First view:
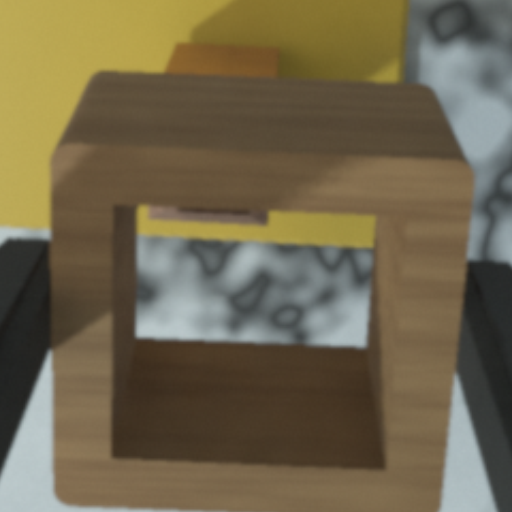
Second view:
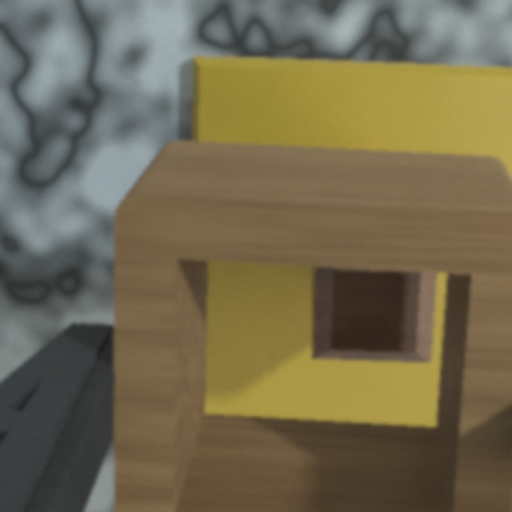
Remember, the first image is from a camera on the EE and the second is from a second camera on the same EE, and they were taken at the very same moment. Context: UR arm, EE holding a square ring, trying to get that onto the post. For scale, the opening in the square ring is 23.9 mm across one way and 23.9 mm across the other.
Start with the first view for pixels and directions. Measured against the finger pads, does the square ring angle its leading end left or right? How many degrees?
1° left
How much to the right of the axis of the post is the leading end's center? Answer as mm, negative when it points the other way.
6.1
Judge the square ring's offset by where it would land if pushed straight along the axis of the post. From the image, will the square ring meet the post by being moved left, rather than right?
Yes
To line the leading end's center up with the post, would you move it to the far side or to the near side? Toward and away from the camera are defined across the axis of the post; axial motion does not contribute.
near side
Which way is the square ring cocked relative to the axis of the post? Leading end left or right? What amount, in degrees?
2° left
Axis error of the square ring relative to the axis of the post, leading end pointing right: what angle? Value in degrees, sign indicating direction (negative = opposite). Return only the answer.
-2
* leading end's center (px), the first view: (255, 236)
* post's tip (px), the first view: (207, 173)
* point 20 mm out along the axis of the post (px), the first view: (188, 254)
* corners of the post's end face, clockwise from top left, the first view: (164, 130), (252, 134), (249, 215), (163, 211)
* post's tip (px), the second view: (375, 311)
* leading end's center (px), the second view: (325, 311)
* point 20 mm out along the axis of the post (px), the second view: (387, 392)
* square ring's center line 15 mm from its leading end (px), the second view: (319, 373)
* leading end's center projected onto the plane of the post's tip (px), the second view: (324, 282)
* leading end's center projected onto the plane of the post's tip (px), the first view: (259, 203)
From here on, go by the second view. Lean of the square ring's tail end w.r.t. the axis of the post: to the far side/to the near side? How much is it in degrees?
0°
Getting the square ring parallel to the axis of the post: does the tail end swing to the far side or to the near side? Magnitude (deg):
0°
